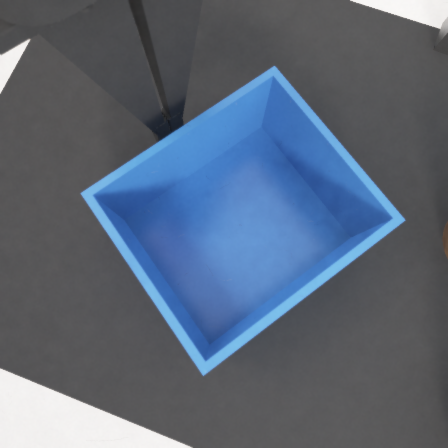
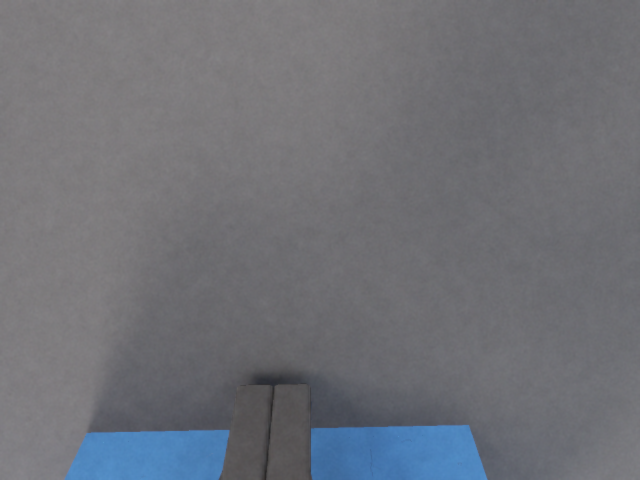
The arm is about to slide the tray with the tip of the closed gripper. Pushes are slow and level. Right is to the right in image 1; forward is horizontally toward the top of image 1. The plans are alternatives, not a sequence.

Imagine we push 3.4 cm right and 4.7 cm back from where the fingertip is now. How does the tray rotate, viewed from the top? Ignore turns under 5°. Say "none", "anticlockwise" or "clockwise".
none

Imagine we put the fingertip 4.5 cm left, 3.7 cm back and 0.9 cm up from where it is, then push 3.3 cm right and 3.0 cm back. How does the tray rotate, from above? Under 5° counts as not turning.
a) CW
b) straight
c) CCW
c

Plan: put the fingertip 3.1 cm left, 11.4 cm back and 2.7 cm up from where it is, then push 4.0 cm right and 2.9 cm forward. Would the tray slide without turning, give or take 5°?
Yes

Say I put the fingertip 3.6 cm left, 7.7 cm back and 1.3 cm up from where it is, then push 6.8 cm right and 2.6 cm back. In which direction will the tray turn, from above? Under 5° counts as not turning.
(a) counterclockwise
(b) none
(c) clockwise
a

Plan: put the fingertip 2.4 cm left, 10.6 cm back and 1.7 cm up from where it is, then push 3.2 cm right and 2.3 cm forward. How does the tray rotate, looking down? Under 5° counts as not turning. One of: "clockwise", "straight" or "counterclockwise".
straight

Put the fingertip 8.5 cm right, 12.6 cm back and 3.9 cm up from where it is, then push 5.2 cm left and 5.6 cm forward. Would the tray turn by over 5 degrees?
Yes

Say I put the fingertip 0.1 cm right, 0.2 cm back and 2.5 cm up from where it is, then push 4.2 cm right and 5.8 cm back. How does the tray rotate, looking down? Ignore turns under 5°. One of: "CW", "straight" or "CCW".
straight

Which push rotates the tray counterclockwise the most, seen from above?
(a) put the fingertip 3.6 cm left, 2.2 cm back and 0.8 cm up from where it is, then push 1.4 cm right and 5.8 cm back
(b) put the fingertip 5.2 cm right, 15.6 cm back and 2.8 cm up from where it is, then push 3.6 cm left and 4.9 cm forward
(a)

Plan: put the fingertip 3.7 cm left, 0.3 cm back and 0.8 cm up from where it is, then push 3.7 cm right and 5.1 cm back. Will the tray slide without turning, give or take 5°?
No
